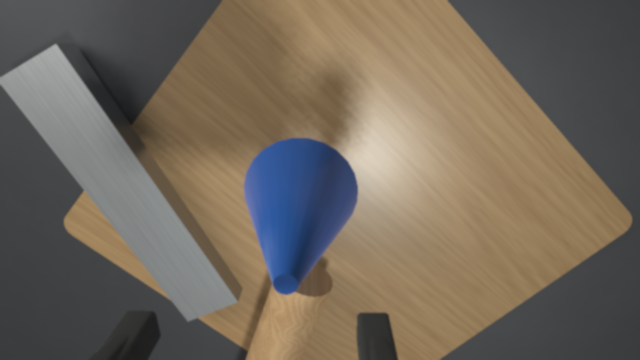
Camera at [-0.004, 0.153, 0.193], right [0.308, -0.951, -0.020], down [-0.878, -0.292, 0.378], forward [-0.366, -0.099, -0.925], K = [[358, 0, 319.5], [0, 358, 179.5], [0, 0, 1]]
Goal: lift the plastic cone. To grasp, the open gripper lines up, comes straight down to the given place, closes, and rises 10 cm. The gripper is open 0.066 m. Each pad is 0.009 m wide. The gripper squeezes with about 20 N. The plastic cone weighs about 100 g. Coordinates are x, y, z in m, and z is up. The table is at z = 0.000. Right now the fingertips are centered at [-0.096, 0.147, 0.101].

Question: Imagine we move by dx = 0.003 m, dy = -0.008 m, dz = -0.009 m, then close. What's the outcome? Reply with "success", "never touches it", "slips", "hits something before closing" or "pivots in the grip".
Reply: never touches it
